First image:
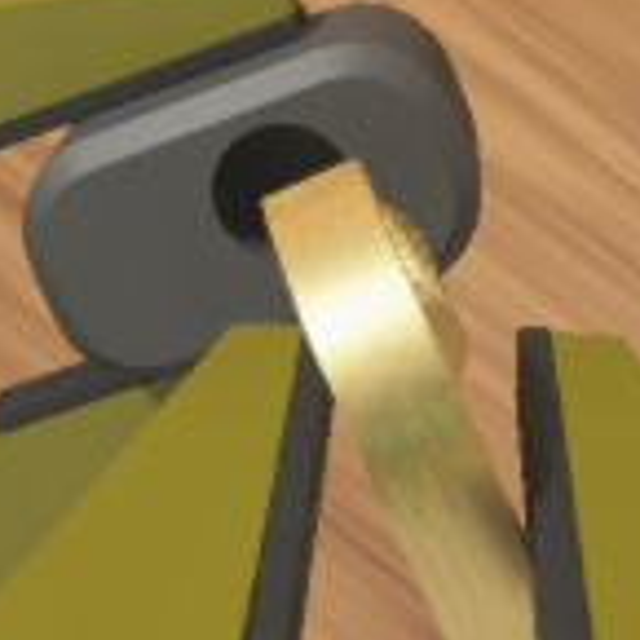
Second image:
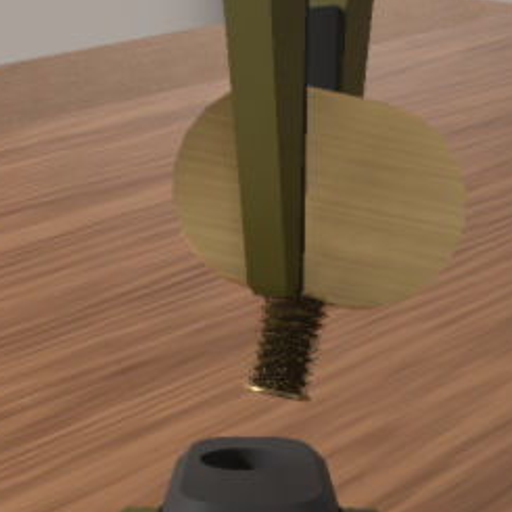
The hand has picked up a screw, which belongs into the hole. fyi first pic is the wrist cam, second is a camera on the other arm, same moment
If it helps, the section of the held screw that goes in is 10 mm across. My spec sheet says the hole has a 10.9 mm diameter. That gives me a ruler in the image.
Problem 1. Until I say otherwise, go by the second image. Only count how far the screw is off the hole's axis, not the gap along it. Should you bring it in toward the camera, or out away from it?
In toward the camera

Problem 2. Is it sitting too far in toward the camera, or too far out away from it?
Too far out away from it

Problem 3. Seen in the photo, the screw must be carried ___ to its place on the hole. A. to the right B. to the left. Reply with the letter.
B

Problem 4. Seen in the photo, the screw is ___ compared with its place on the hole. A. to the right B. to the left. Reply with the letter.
A

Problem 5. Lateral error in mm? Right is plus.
5 mm

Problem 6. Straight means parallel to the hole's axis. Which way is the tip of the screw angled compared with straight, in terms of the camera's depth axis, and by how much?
Toward the camera, 10°

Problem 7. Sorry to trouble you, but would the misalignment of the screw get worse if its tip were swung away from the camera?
No

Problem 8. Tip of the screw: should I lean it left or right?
Right.

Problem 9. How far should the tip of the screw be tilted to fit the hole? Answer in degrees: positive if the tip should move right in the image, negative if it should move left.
+11°

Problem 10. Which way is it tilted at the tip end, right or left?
left
